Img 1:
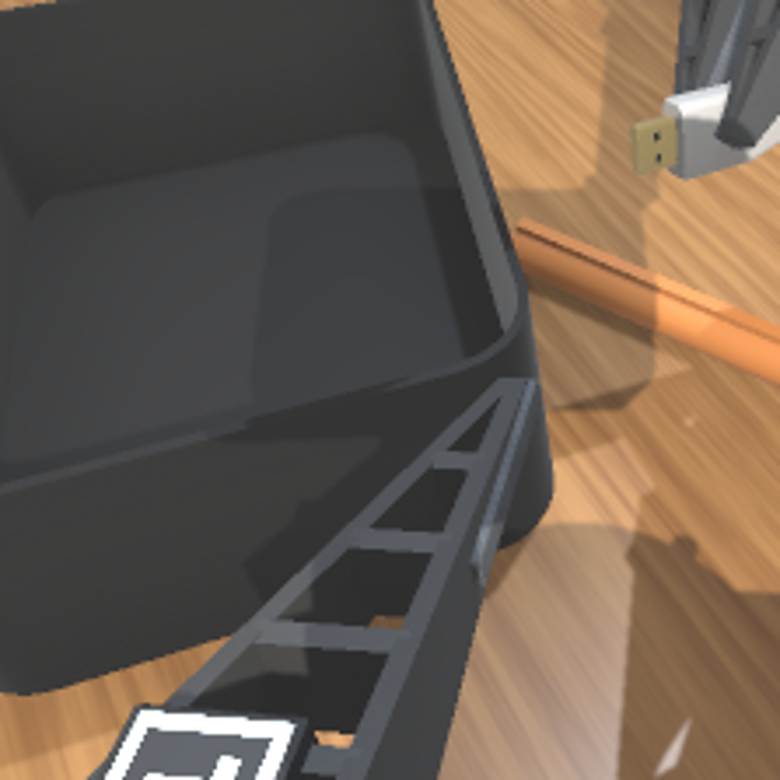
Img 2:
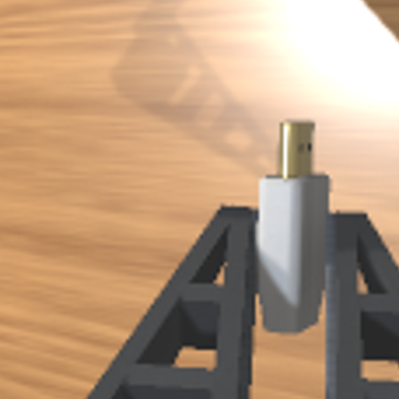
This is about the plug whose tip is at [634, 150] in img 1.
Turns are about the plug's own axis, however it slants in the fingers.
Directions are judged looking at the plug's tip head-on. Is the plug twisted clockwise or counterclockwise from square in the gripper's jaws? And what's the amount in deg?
Clockwise, 20°
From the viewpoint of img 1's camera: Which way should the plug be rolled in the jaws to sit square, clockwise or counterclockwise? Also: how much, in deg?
Counterclockwise, 20°
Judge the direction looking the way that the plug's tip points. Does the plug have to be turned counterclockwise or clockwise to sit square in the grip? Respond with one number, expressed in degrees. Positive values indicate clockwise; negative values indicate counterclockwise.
20
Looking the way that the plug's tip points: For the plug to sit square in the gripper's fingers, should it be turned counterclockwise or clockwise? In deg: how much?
Clockwise, 20°
